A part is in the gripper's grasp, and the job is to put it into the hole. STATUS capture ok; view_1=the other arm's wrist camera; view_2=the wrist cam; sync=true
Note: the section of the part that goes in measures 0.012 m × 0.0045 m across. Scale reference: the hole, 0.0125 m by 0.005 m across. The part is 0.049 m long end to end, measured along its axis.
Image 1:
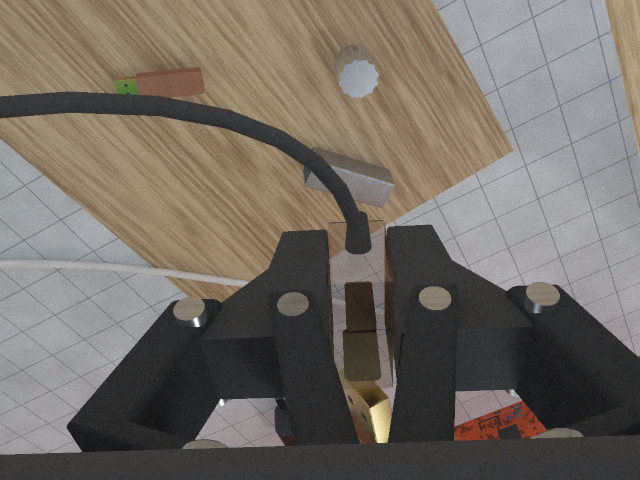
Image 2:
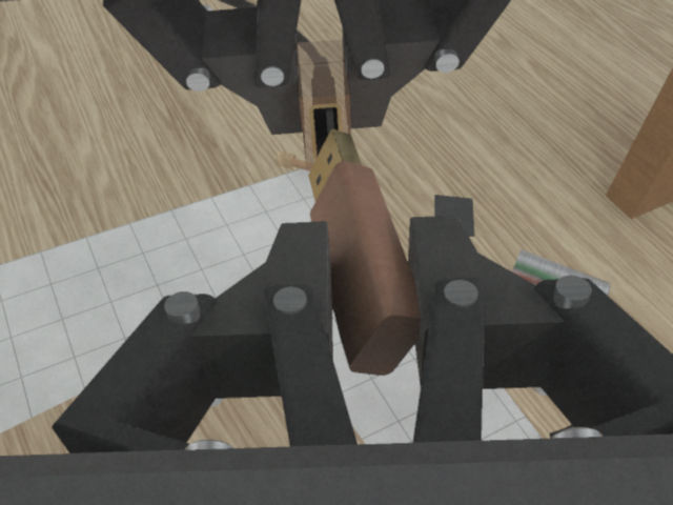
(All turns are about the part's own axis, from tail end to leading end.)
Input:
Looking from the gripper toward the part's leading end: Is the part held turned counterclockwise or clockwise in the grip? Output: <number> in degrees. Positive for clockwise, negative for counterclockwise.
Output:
28
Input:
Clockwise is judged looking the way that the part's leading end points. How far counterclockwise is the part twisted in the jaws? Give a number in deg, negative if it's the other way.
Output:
-28
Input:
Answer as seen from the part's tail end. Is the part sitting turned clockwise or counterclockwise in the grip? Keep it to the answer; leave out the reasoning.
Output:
Clockwise
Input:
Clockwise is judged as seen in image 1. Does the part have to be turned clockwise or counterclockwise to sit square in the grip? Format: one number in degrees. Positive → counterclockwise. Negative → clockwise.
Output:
-28
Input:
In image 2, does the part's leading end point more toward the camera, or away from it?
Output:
Away
